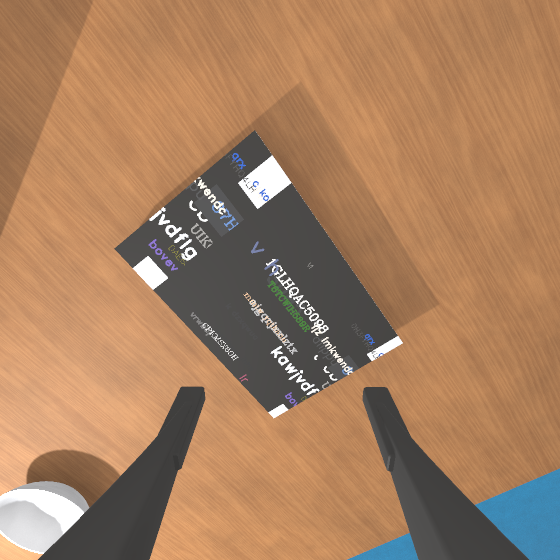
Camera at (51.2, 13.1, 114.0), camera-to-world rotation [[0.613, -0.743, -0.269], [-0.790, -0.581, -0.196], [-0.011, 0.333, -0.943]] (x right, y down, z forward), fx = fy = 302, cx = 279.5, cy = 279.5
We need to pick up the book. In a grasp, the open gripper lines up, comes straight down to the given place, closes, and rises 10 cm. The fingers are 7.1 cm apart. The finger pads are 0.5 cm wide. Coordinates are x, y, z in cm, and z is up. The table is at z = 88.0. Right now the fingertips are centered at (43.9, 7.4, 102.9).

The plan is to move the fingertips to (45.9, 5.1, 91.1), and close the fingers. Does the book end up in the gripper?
No.
